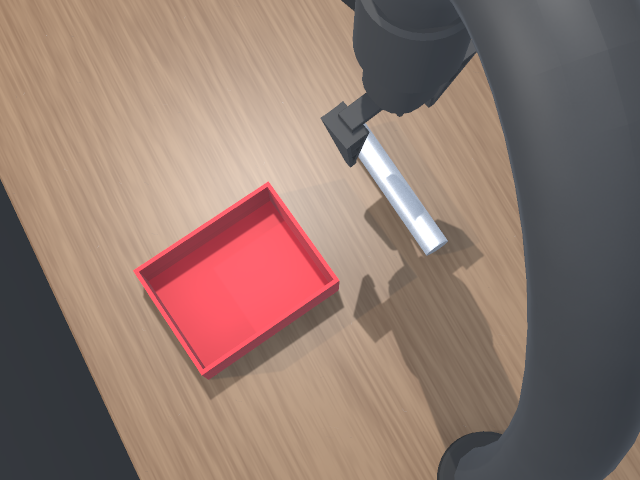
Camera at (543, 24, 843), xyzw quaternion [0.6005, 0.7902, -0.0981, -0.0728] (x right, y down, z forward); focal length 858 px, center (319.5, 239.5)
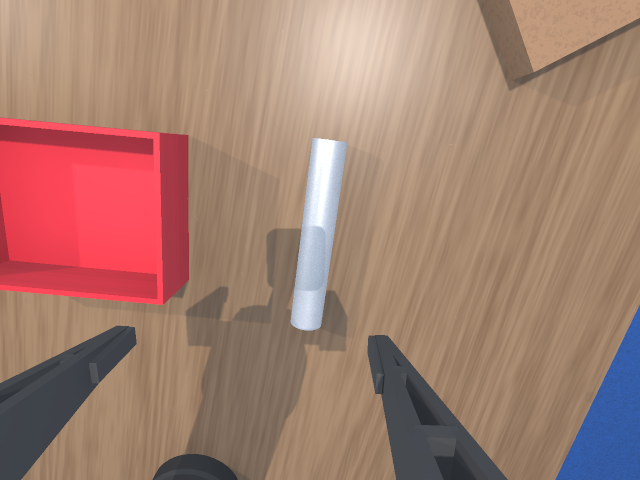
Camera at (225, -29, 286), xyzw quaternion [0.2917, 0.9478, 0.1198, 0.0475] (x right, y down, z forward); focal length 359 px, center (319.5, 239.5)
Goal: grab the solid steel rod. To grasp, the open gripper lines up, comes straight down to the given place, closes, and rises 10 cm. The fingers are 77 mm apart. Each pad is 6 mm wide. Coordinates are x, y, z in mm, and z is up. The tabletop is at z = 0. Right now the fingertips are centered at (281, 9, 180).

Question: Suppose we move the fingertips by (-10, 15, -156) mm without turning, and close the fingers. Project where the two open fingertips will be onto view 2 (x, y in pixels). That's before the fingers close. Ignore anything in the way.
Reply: (265, 238) and (367, 241)

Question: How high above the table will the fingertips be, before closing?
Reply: 24 mm

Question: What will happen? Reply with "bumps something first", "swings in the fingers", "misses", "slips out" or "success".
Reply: slips out

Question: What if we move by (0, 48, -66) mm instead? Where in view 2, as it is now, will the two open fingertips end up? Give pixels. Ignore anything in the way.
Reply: (259, 339) and (402, 344)

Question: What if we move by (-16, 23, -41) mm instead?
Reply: (243, 308) and (415, 314)
